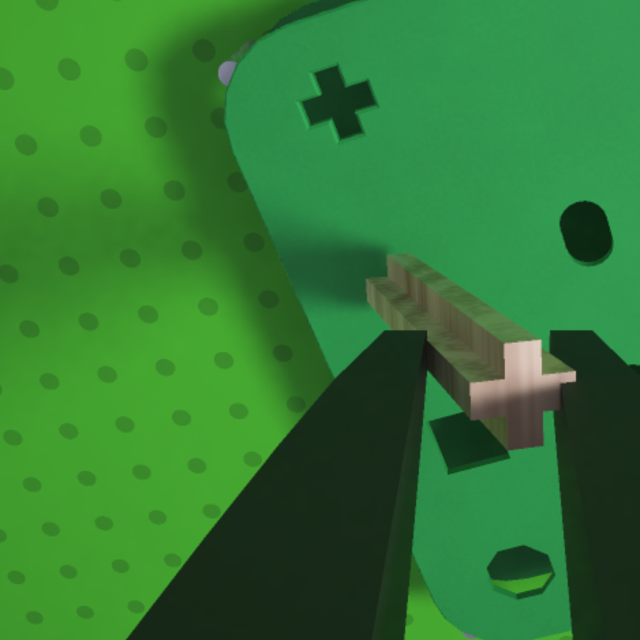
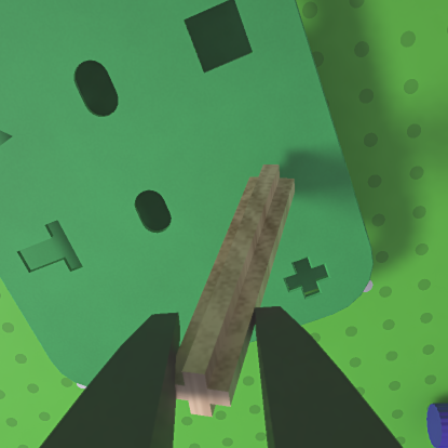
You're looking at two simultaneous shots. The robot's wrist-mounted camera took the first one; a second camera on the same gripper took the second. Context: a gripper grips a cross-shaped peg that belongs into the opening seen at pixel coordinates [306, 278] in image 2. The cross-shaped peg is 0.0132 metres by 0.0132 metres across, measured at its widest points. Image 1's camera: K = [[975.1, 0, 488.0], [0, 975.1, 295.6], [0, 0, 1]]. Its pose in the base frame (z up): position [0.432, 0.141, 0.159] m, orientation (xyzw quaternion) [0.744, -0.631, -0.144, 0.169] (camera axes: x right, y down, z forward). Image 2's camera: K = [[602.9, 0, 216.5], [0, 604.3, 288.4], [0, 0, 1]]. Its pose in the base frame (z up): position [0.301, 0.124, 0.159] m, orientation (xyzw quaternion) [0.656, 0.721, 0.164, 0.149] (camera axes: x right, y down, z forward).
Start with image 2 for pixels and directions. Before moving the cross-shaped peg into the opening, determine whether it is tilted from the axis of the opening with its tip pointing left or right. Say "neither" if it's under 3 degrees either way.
right

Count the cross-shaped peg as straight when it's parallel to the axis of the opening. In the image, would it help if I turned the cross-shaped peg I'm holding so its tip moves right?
No

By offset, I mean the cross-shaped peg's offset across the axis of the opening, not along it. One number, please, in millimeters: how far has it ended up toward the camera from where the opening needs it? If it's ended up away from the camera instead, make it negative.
+36.3 mm

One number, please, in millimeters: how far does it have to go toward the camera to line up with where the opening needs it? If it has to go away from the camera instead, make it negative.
-36.3 mm

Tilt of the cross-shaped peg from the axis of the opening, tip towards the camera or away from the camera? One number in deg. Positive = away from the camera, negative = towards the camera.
-11

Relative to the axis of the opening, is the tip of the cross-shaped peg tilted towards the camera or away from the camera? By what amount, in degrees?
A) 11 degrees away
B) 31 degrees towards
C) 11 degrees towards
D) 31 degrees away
C

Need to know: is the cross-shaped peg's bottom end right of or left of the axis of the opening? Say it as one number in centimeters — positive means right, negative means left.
-0.16

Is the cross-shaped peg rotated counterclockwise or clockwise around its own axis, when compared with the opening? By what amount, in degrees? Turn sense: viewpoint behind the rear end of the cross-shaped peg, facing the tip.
18 degrees clockwise

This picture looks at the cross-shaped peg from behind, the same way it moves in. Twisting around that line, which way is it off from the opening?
Clockwise.
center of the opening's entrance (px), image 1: (337, 104)
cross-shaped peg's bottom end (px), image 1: (399, 287)
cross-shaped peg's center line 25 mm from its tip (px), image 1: (426, 310)
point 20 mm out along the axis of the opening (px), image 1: (321, 134)
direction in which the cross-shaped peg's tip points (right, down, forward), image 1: [-0.27, -0.17, 0.95]
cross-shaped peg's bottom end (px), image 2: (272, 184)
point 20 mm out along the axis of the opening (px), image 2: (315, 305)
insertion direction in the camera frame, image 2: [0.00, -0.43, 0.90]
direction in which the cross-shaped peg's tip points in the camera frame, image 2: [0.25, -0.65, 0.72]
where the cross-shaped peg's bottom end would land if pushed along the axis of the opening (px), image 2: (270, 177)
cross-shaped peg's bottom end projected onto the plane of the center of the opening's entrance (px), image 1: (402, 271)

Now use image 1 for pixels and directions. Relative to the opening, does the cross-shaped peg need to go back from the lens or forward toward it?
Forward toward the lens, 28.9 mm.

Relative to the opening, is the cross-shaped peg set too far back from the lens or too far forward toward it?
Too far back from the lens, 28.9 mm.
